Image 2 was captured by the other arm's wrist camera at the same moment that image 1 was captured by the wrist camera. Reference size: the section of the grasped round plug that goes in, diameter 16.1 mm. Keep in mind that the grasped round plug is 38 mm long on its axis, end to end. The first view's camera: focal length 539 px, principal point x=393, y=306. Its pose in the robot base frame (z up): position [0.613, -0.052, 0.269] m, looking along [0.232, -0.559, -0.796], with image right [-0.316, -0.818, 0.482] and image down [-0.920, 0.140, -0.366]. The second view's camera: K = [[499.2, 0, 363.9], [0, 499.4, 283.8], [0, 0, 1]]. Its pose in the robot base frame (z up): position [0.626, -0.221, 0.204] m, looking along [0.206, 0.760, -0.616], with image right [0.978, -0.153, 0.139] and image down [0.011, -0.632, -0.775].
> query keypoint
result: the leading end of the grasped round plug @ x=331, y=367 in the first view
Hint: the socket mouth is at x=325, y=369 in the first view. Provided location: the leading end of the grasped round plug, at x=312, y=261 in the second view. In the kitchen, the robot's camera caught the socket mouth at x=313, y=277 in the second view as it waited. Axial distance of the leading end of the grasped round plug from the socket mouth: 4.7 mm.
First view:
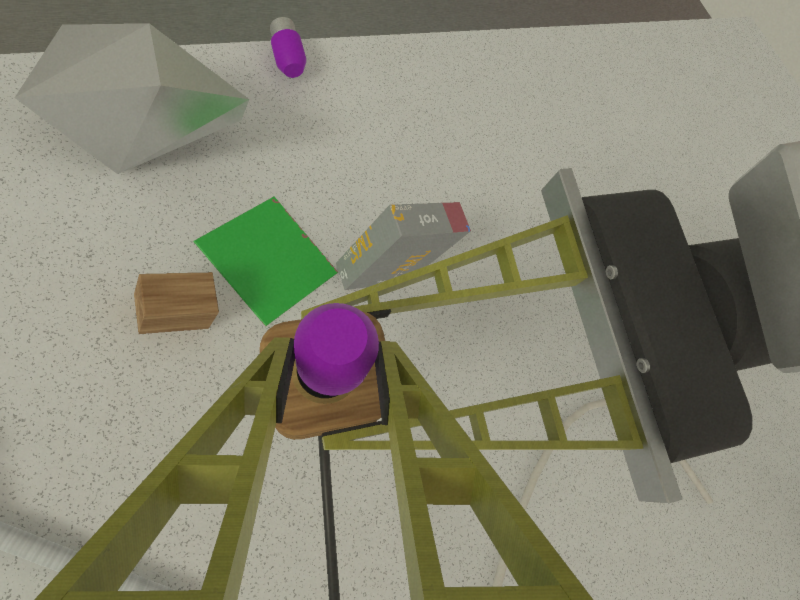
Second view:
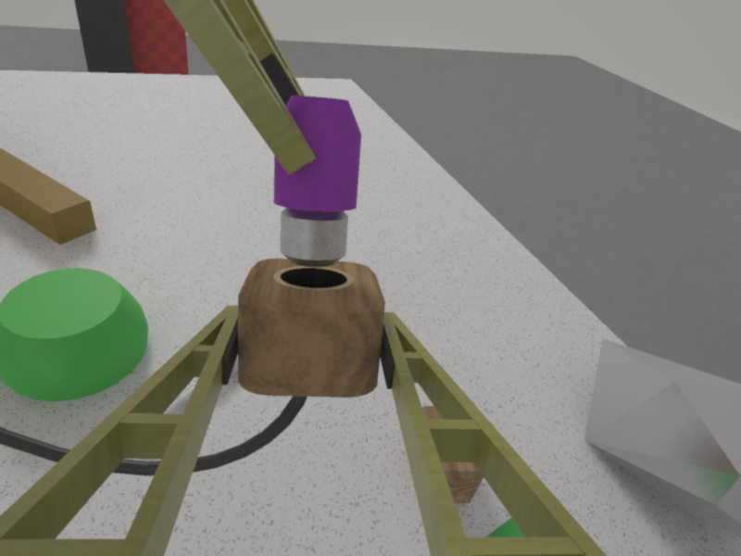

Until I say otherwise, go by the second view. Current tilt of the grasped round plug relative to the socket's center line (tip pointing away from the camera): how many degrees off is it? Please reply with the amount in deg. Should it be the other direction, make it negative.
-1
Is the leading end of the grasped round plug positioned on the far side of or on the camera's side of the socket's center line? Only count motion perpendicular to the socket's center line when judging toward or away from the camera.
camera's side
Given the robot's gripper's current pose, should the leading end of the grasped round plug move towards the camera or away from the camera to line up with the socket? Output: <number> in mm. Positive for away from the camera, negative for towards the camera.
1
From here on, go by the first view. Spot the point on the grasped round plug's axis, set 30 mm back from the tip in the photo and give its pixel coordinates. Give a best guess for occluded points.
x=336, y=344
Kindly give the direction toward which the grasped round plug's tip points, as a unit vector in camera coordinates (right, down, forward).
[-0.15, 0.29, 0.94]
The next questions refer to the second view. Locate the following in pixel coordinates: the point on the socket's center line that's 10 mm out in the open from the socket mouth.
x=315, y=238
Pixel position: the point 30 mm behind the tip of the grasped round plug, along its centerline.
x=318, y=134
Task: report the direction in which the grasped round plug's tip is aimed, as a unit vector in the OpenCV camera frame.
[-0.07, 0.95, 0.30]
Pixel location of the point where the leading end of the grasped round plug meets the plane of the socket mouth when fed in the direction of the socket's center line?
x=312, y=279
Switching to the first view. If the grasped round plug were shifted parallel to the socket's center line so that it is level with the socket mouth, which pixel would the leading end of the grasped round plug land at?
x=330, y=370
